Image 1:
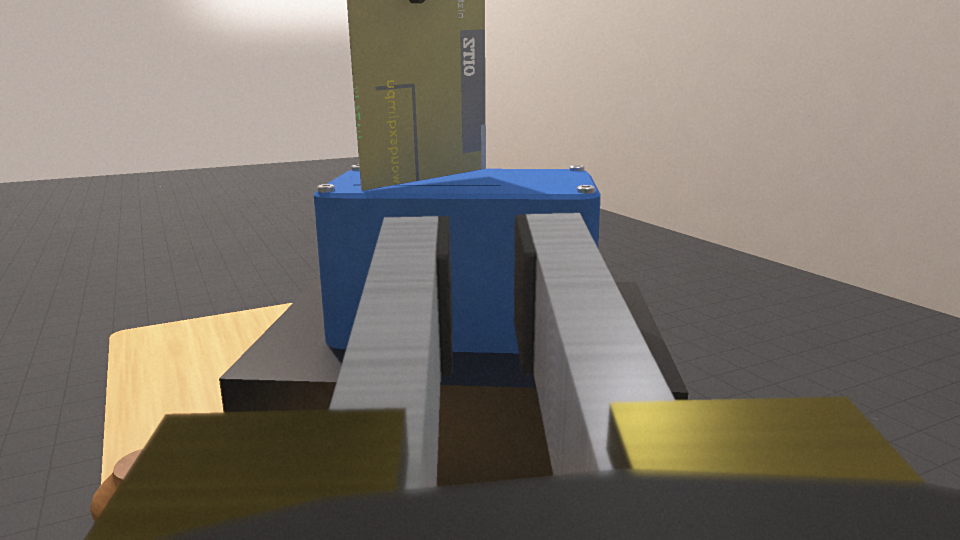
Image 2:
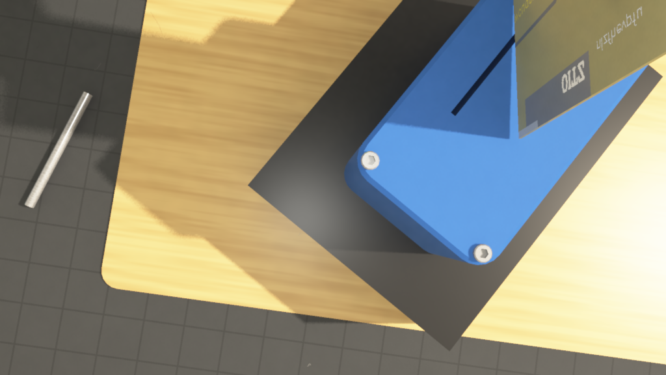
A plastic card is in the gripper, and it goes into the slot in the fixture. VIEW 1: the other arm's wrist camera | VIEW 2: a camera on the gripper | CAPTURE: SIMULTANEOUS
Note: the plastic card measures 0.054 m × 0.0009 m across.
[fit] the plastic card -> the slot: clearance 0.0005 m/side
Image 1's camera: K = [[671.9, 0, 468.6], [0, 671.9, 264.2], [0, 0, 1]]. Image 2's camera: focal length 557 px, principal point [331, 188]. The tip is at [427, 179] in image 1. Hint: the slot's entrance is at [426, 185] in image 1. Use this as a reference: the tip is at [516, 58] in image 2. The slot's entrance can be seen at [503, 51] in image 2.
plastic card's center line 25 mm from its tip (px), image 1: [424, 111]
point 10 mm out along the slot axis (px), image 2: [514, 42]
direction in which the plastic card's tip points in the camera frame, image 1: [0.02, 0.93, 0.36]
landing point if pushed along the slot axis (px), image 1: [427, 183]
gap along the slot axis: 1.4 mm
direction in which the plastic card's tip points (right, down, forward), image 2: [0.01, 0.10, 0.99]
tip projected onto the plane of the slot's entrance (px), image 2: [515, 60]
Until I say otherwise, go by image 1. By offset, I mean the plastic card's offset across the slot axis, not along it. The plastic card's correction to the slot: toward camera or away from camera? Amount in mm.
Toward camera, 4.8 mm.
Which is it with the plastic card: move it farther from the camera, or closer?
Move it closer to the camera, 4.8 mm.
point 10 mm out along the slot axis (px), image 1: [425, 158]
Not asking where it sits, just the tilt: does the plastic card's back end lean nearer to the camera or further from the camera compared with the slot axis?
nearer
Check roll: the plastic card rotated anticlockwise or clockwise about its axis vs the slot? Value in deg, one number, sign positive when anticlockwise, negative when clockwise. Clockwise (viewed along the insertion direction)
+39
